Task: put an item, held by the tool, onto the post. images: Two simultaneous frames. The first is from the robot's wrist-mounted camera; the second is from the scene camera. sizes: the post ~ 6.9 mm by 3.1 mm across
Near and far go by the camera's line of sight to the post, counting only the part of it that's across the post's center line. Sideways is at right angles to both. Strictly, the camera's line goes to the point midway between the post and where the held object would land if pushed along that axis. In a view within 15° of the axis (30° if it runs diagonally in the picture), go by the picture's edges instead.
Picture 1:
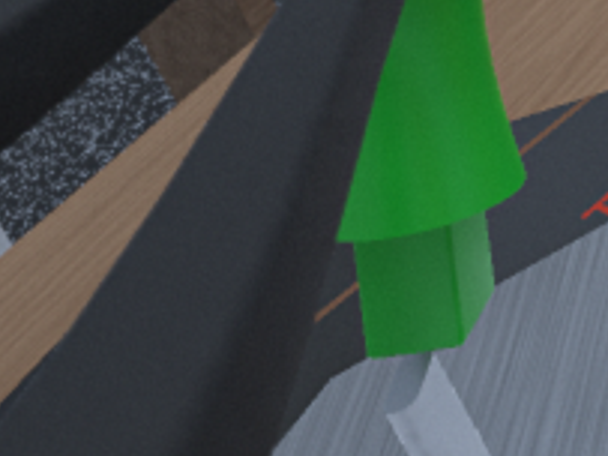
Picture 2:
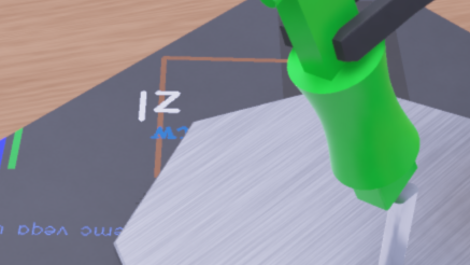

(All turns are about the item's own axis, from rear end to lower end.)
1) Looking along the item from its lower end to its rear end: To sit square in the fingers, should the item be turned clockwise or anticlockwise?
Anticlockwise
